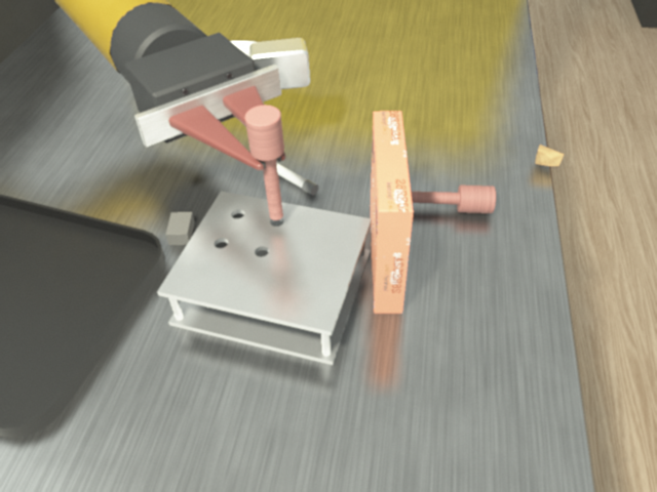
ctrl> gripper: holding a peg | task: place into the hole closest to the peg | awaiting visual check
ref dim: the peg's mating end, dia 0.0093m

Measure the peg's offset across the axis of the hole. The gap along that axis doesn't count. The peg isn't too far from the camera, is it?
No, it isn't.
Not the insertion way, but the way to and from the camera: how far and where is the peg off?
2.8 mm too close to the camera
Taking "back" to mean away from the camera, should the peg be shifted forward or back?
back
